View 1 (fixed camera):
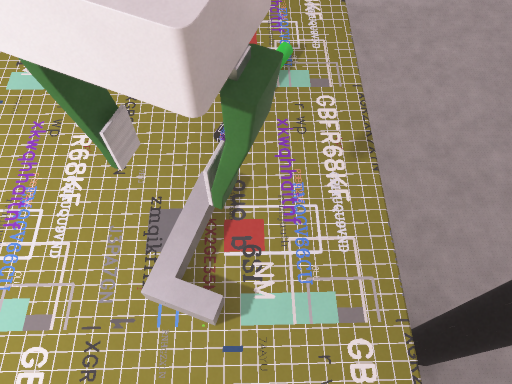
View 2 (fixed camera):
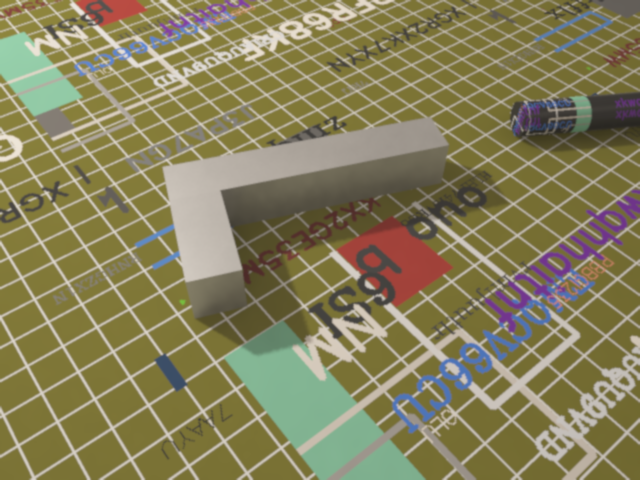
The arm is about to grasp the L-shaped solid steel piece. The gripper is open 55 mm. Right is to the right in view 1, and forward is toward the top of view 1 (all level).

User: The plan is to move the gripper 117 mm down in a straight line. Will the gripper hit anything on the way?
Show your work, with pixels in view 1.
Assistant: Path of the gripper's tip: (173, 173) to (196, 245)
Height above the table: 124 mm to 7 mm
Nothing is in the way.
Answer: No
